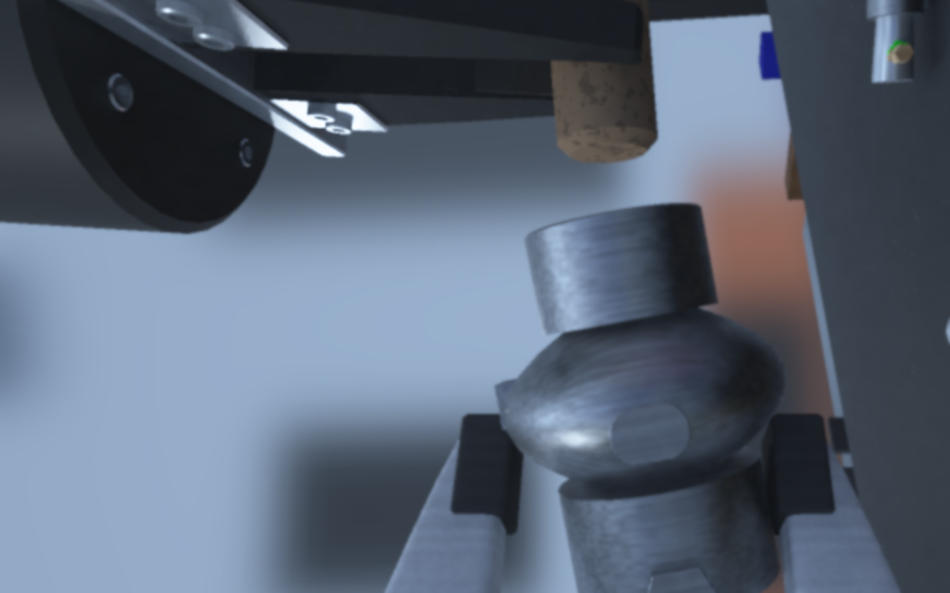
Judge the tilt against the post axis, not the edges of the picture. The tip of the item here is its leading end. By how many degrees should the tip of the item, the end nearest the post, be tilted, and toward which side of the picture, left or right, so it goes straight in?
6° to the right
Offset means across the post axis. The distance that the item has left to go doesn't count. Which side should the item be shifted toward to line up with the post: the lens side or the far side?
the far side
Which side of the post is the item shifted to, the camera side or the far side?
The camera side, 22.0 mm.
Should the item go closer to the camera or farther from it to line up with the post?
Farther
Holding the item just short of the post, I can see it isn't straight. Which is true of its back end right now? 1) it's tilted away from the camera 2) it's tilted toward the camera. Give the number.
1
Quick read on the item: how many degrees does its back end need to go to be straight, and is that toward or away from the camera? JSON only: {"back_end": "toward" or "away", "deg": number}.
{"back_end": "toward", "deg": 2}
